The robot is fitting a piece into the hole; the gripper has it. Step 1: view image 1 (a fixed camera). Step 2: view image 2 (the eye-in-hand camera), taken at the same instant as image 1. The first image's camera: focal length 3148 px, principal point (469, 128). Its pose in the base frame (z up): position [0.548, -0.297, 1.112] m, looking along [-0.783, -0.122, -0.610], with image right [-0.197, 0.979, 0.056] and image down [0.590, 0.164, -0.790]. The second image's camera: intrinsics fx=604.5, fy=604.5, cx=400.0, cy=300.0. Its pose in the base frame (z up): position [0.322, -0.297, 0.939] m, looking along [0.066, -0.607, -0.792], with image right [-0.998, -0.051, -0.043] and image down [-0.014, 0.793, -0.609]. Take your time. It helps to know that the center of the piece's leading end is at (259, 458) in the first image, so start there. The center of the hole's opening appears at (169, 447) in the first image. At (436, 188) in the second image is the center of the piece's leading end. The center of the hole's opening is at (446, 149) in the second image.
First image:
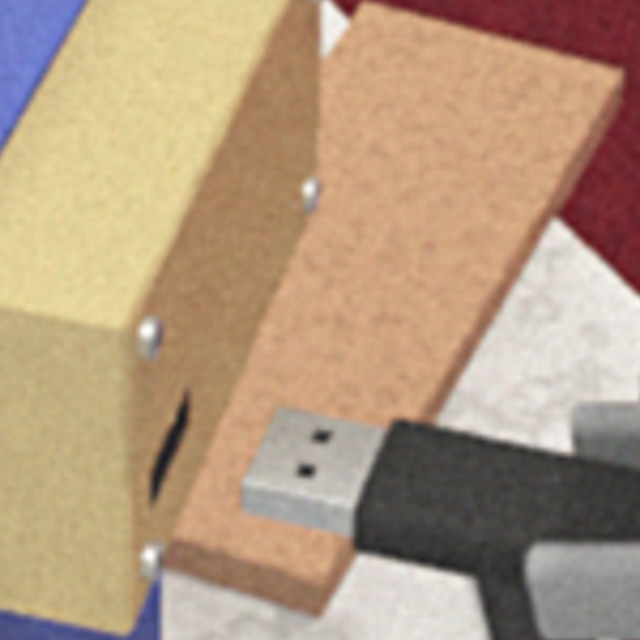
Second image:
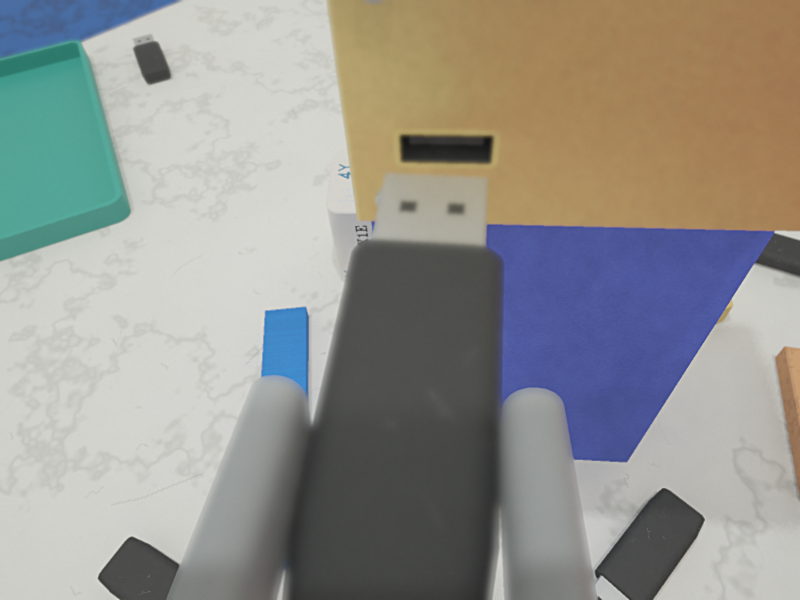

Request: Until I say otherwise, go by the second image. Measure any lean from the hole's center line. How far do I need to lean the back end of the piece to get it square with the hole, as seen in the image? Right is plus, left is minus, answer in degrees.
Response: 2.3°

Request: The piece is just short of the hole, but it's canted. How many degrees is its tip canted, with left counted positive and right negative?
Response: -2.3°

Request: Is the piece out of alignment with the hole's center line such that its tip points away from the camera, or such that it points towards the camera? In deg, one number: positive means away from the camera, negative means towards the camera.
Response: 0.9

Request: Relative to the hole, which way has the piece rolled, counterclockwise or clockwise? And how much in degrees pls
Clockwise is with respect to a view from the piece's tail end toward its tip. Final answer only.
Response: 0.0°

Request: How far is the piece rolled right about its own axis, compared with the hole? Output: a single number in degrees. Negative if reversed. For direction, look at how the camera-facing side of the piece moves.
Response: 0.0

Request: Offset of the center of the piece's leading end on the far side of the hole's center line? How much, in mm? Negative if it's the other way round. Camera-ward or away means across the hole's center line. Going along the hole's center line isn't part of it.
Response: -1.9

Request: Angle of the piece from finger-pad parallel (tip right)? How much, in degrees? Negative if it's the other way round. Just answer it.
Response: 2.2

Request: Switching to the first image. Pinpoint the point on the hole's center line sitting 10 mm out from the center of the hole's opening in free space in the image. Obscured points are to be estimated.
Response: (263, 466)

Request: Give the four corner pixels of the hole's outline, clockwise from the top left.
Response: (186, 391), (186, 425), (151, 505), (151, 471)

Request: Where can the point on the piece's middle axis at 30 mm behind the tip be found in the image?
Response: (546, 521)

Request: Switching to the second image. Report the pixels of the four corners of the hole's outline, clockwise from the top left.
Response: (398, 133), (494, 134), (491, 164), (400, 162)

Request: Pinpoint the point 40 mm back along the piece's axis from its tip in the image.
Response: (394, 530)

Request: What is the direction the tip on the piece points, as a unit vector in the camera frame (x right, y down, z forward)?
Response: [0.12, -0.78, 0.61]

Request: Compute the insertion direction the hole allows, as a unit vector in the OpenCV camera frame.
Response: [0.08, -0.79, 0.60]

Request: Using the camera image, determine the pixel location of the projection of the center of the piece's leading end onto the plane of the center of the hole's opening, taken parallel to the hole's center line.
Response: (439, 136)

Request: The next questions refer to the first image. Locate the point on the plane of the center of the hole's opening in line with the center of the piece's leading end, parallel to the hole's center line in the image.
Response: (166, 439)

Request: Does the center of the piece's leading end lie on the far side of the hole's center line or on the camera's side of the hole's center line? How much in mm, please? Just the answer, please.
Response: Camera's side, 2.0 mm
